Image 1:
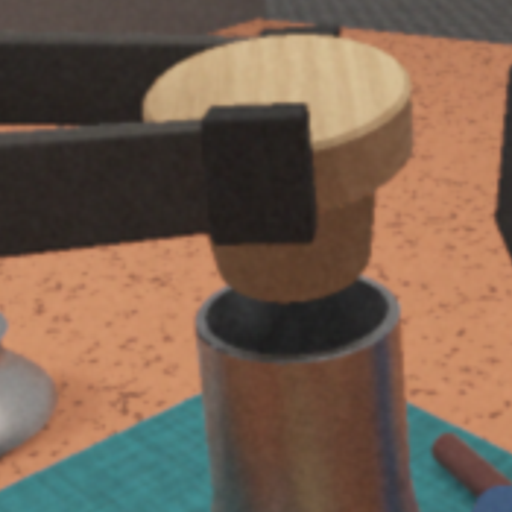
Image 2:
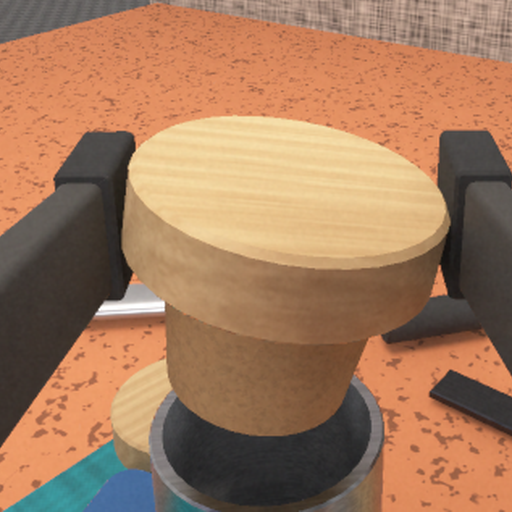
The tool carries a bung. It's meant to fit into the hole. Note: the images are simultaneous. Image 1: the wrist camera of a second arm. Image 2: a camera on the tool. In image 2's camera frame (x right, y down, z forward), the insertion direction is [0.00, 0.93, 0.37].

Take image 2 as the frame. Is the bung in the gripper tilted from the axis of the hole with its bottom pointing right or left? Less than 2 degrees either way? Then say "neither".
Left
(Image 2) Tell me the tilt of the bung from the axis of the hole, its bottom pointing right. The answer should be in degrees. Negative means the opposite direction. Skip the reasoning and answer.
-10
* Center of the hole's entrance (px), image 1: [296, 310]
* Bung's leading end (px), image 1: [293, 255]
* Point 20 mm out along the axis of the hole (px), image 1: [287, 208]
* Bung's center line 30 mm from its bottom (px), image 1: [277, 109]
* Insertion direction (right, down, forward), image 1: [0.09, 0.97, 0.23]
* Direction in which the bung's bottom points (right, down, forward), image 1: [0.11, 0.91, 0.40]
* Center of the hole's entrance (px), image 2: [267, 422]
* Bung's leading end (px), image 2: [257, 370]
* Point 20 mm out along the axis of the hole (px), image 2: [264, 318]
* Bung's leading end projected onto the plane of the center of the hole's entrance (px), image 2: [259, 422]
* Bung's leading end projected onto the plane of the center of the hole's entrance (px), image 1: [297, 307]
